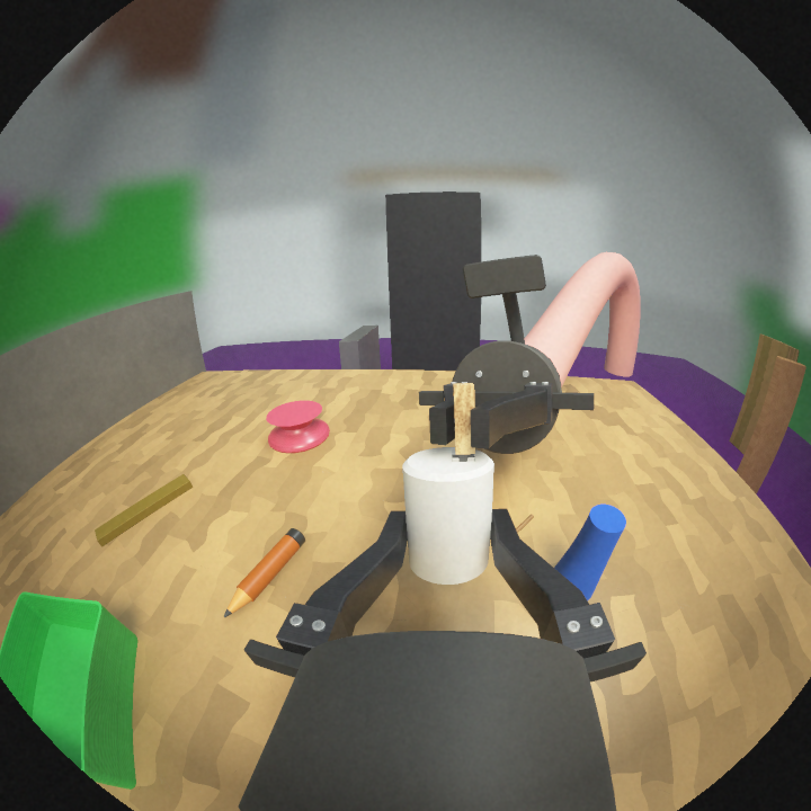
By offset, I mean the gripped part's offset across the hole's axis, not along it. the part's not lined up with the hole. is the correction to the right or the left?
to the left
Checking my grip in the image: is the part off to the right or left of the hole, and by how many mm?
Right, 1 mm
